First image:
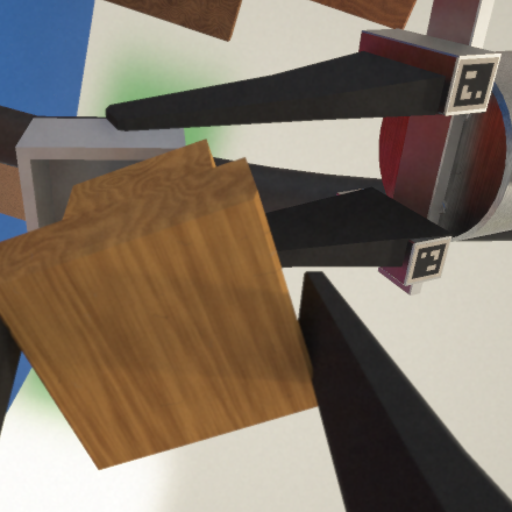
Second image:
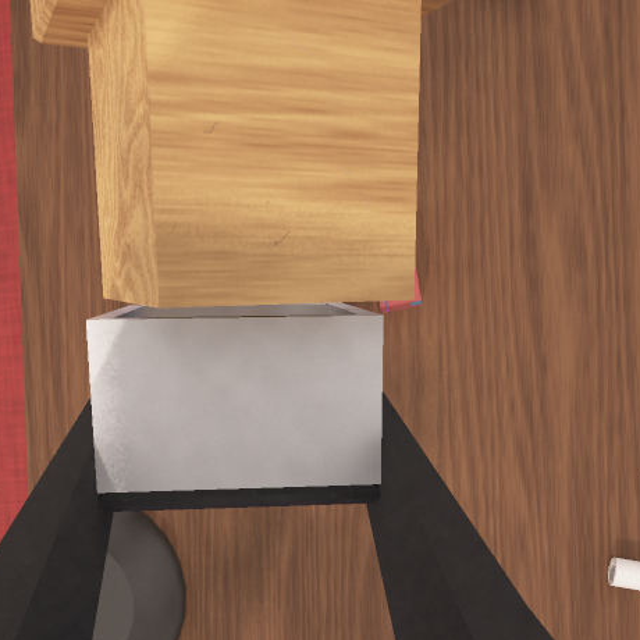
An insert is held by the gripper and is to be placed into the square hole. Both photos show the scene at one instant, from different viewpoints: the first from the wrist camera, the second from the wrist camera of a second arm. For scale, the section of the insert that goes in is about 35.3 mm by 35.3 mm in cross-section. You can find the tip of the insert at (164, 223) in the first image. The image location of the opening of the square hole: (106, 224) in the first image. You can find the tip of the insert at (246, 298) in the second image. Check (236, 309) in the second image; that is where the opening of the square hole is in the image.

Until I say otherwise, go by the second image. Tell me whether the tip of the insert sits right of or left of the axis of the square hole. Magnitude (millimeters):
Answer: 1.6 mm right
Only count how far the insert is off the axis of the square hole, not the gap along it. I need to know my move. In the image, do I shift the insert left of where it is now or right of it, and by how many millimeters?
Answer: Left of it, 1.6 mm
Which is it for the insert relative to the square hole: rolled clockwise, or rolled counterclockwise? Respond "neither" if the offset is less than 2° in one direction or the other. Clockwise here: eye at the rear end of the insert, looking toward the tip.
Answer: Counterclockwise
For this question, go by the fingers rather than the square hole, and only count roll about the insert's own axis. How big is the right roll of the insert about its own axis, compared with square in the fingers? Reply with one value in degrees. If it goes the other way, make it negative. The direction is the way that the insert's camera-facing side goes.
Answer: 20
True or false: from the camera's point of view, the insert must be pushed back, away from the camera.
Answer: True
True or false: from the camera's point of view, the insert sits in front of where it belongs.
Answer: True
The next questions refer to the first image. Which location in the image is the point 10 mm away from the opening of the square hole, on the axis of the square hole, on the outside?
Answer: (103, 241)
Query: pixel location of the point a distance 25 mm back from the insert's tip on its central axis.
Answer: (165, 270)
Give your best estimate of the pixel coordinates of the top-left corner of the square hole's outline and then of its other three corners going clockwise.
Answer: (29, 159), (173, 160), (173, 281), (45, 282)
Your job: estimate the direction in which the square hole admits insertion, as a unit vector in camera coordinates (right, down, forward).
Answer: [-0.07, -0.53, 0.84]
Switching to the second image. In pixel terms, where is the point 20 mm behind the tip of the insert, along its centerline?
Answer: (243, 157)
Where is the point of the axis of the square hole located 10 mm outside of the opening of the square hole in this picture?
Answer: (235, 249)
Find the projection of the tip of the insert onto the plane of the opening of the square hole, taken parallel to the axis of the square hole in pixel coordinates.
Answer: (246, 315)
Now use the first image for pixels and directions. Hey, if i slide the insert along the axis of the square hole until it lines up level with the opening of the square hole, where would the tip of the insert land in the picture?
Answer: (164, 219)
